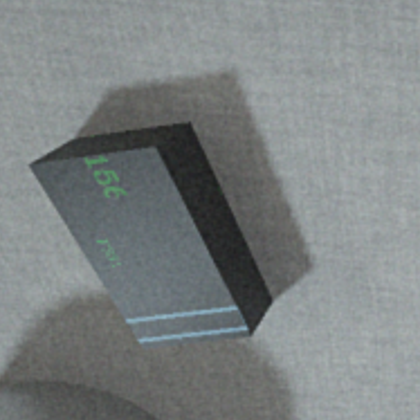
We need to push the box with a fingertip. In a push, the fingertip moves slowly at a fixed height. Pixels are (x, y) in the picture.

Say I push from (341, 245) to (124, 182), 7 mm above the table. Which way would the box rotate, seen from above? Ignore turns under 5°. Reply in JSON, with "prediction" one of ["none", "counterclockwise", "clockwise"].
{"prediction": "counterclockwise"}

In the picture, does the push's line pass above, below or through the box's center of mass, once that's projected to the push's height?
Above it

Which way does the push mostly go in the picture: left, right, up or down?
left
